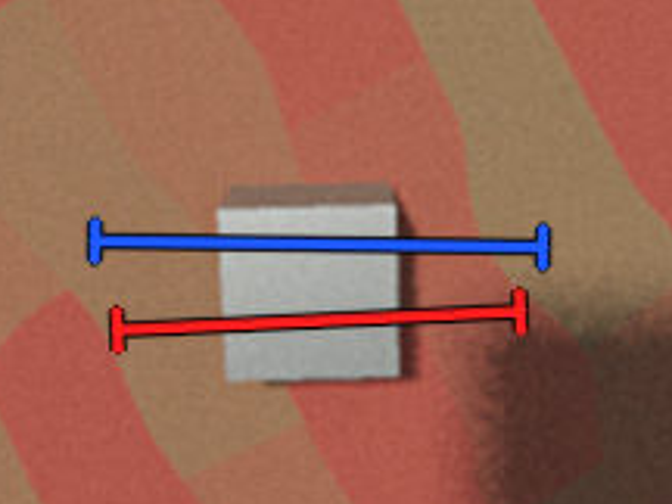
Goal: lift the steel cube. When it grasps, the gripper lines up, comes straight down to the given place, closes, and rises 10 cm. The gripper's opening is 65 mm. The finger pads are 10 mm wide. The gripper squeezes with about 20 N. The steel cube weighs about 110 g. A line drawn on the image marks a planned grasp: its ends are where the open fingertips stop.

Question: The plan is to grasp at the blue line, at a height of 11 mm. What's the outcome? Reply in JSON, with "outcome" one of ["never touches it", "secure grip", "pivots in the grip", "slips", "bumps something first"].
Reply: {"outcome": "secure grip"}
